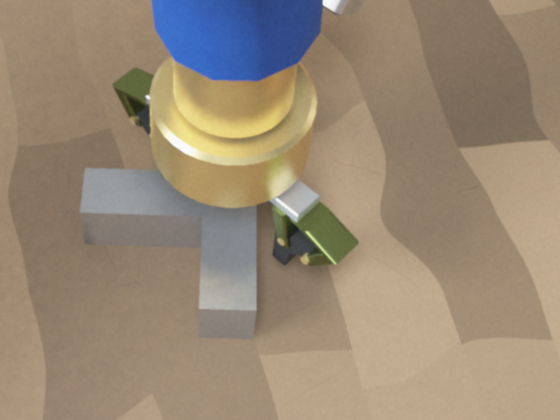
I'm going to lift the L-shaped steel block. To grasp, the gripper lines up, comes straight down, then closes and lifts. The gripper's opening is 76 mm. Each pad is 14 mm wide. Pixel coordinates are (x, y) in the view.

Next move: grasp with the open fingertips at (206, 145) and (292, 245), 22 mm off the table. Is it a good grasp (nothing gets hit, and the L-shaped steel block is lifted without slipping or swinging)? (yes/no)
no
